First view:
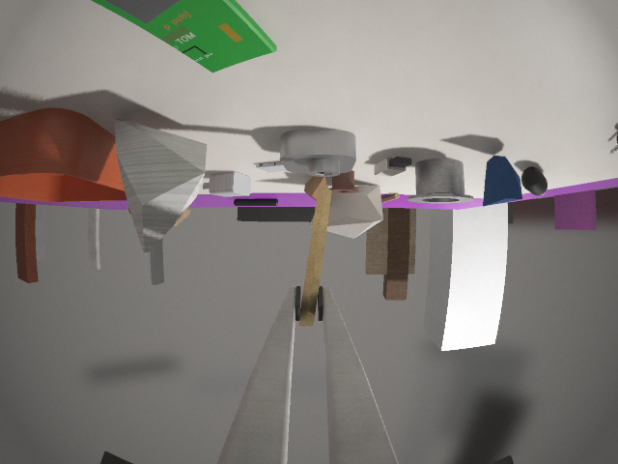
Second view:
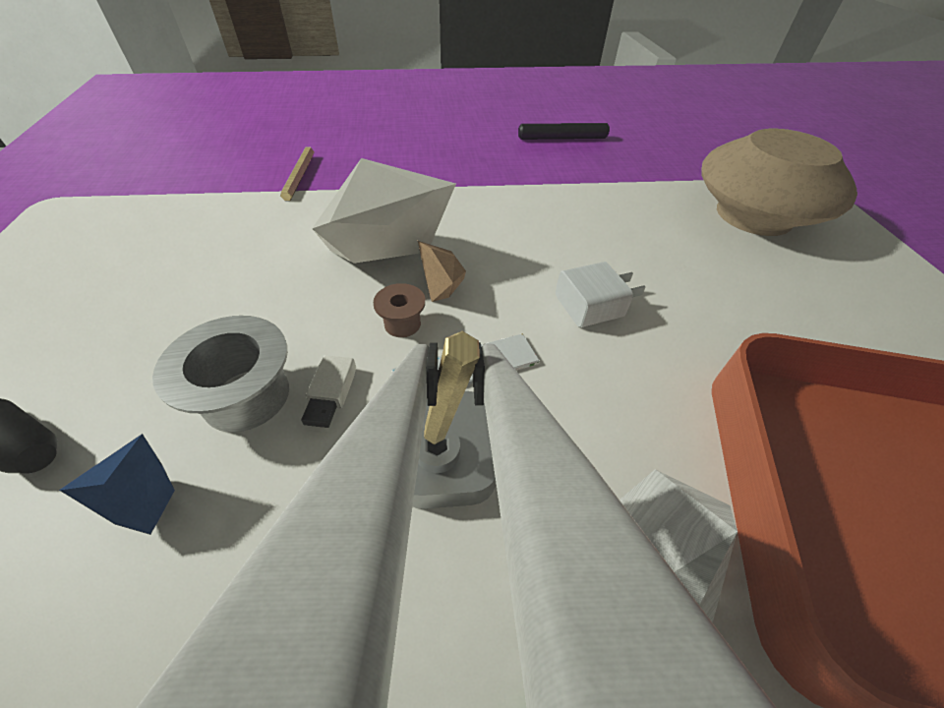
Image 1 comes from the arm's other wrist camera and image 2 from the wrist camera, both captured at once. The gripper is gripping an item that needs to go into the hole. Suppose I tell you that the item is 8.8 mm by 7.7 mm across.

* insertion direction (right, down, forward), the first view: [0.01, -1.00, 0.00]
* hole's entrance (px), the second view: (437, 444)

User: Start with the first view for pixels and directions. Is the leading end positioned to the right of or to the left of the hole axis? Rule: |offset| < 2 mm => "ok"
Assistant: ok
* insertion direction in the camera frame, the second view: [-0.03, 0.65, 0.76]
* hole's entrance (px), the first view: (323, 173)
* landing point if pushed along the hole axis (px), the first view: (325, 173)
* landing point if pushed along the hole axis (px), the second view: (435, 445)

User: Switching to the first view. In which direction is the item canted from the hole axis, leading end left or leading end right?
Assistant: right
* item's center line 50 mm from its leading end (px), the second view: (450, 385)
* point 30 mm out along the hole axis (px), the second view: (434, 402)

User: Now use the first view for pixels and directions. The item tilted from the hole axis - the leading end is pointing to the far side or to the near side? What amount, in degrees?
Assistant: far side, 15.2°
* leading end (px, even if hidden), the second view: (434, 433)
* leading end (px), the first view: (324, 190)
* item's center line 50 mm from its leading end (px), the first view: (312, 280)
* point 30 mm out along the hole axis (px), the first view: (323, 226)

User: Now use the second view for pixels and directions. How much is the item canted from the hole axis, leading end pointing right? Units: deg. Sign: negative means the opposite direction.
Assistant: -6.2
